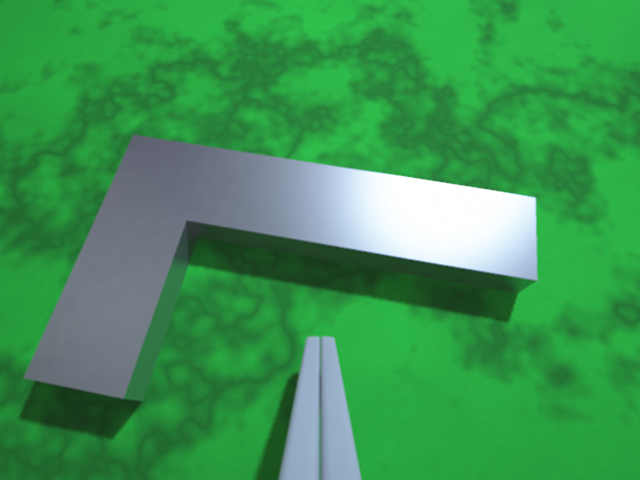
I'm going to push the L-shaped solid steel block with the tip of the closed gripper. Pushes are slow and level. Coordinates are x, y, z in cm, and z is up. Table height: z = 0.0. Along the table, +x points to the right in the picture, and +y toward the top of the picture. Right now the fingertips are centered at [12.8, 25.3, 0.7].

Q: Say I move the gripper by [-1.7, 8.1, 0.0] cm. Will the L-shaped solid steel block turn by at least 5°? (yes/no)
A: yes

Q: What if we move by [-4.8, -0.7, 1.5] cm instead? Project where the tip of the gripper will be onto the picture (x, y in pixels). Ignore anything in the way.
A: [95, 370]
